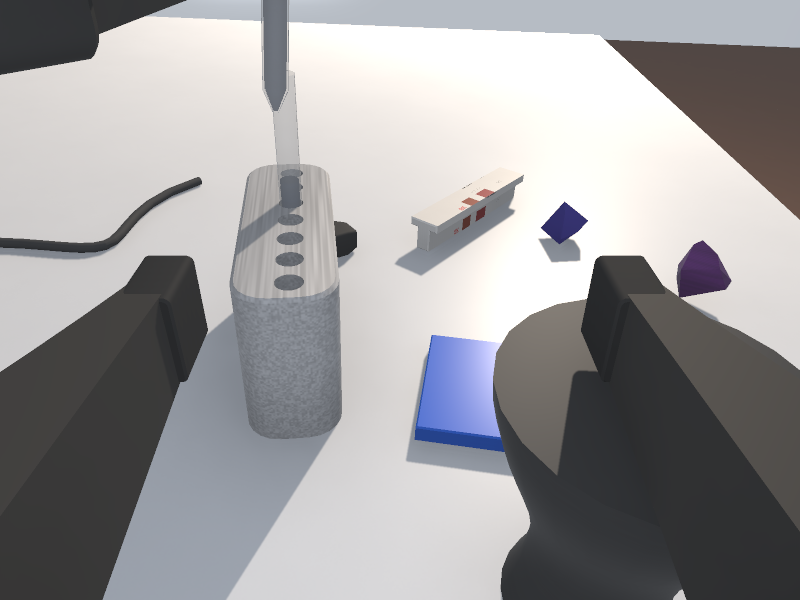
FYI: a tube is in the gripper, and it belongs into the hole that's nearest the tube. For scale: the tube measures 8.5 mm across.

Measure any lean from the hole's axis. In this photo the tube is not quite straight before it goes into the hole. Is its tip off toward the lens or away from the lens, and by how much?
Away from the lens, 5°
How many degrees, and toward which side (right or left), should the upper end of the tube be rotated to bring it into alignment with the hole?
4° to the left
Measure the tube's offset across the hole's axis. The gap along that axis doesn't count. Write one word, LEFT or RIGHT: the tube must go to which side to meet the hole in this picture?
RIGHT
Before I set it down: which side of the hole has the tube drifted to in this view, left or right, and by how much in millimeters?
Left, 2.5 millimeters
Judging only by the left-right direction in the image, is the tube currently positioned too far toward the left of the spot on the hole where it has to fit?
Yes
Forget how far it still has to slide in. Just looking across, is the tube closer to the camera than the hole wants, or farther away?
farther away
